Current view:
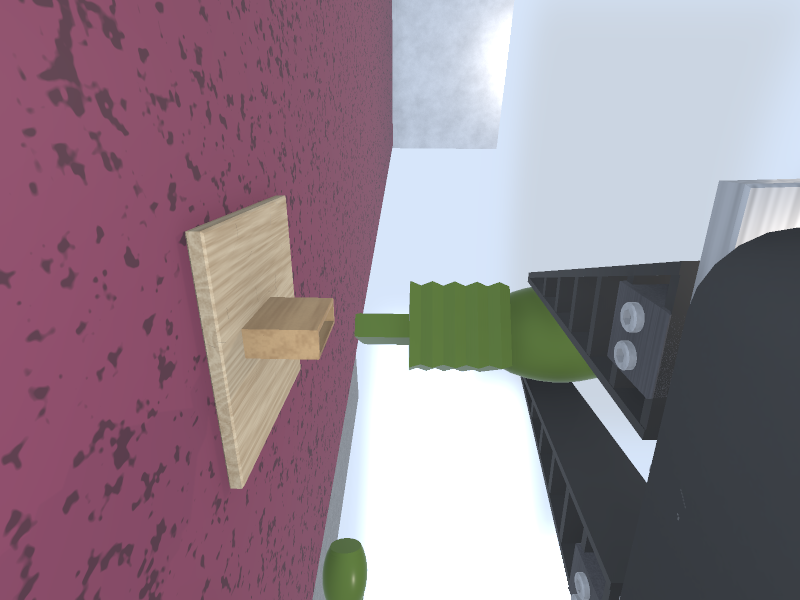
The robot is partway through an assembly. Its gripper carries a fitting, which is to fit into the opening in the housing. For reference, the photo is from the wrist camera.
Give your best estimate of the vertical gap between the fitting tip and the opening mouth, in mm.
14.8 mm
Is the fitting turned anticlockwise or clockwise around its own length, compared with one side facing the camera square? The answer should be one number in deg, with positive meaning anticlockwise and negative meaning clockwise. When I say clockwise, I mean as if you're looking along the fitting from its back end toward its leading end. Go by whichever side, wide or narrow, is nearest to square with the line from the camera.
-7
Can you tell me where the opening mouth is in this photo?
[327, 326]
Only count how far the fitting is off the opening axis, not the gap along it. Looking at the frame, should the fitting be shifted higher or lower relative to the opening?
Higher
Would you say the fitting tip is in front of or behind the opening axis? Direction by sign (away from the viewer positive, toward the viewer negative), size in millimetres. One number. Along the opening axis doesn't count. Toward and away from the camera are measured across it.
-10.2
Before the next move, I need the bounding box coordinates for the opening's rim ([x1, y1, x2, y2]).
[318, 303, 333, 353]
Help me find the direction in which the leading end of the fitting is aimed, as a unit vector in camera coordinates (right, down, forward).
[-1.00, -0.02, 0.02]
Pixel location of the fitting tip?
[359, 330]
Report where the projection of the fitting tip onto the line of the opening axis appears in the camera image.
[362, 326]
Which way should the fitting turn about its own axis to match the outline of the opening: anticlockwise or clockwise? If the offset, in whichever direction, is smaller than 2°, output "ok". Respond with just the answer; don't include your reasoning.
anticlockwise
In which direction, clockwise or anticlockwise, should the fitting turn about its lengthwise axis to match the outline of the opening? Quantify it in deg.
anticlockwise, 32°
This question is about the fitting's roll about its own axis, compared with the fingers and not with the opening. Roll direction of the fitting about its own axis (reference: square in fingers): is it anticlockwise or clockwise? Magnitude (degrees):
clockwise, 32°
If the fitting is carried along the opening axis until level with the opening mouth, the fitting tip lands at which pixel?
[322, 329]
